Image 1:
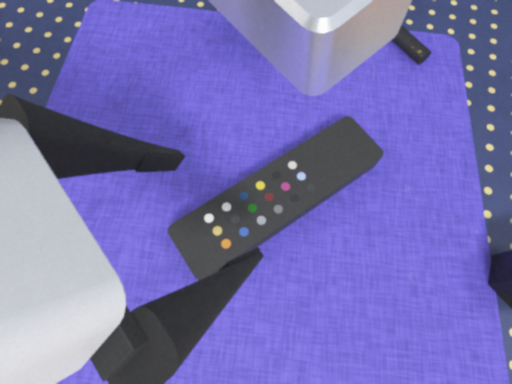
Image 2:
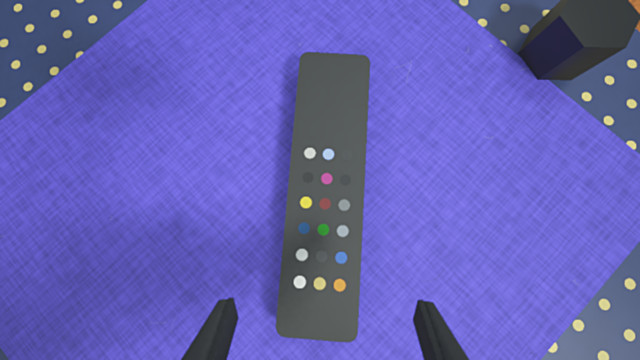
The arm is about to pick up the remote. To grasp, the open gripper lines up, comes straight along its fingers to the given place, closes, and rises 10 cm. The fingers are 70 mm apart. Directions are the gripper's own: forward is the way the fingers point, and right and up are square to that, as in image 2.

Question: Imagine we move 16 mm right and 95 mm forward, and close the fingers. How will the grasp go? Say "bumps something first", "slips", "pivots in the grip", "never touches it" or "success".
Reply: bumps something first

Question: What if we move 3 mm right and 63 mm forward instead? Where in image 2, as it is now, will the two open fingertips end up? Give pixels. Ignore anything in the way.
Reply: (270, 211) and (390, 211)

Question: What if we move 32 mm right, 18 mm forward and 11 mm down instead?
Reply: (319, 289) and (470, 290)

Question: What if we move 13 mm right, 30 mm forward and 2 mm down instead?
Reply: (280, 254) and (424, 255)

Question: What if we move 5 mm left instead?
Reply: (224, 307) and (402, 309)

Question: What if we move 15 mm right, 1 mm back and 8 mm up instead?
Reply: (270, 296) and (458, 297)

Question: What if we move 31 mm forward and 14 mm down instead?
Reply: (257, 270) and (394, 271)
